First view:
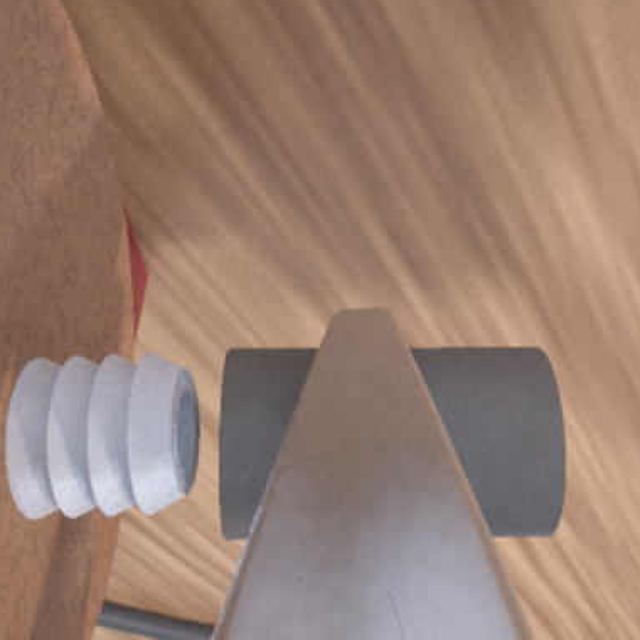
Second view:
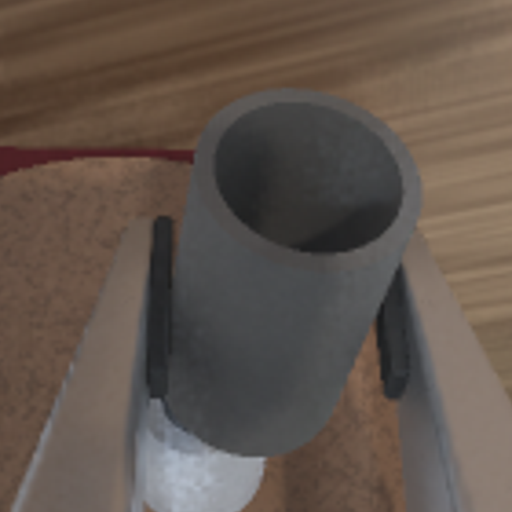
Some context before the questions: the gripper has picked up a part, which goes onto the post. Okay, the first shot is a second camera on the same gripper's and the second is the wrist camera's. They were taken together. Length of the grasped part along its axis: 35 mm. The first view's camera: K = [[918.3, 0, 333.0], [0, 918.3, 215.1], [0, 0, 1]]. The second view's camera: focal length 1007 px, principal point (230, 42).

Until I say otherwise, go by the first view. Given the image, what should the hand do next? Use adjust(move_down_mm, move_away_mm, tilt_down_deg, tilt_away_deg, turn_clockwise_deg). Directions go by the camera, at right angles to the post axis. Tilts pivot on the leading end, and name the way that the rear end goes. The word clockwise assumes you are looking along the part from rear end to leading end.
adjust(-1.4, -5.8, -2, -6, 0)
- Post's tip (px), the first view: (186, 430)
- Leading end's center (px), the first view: (227, 441)
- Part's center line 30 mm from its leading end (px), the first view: (496, 440)
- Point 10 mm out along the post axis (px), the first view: (280, 426)
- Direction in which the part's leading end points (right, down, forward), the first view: [-1.00, 0.00, -0.03]
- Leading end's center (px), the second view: (249, 368)
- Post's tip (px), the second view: (198, 397)
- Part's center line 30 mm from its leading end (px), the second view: (298, 206)
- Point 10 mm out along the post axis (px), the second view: (198, 355)
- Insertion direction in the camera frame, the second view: [-0.03, 0.70, 0.71]
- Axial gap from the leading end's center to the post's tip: 3.2 mm
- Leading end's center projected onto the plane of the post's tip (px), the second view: (248, 381)
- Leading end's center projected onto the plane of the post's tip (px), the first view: (198, 443)
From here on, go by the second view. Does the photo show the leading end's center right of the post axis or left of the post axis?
Right
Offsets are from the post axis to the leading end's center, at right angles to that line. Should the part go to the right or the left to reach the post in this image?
The left
